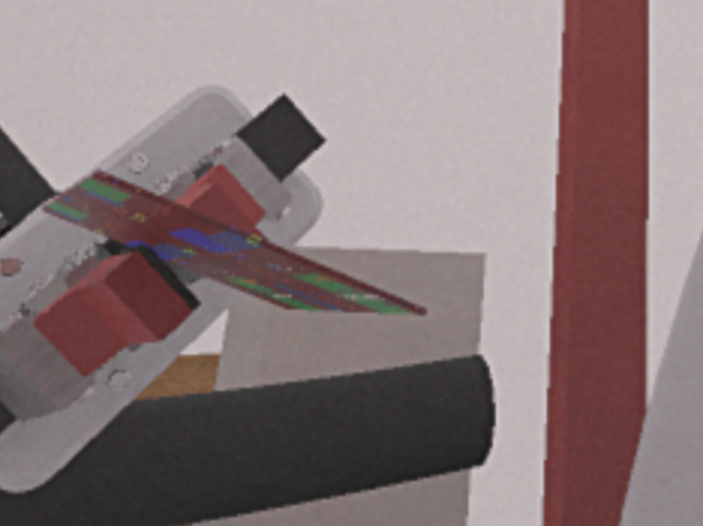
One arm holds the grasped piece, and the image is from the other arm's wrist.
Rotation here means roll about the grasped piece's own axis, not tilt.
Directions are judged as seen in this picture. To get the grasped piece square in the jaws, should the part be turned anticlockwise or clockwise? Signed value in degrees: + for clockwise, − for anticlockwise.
21
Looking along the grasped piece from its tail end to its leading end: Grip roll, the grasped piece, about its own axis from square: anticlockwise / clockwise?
Clockwise
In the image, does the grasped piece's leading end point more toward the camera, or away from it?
Toward
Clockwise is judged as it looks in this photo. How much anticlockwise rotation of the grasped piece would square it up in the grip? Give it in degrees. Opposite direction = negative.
-21
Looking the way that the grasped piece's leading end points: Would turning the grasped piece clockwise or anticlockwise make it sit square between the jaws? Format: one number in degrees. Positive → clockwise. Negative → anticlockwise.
-21
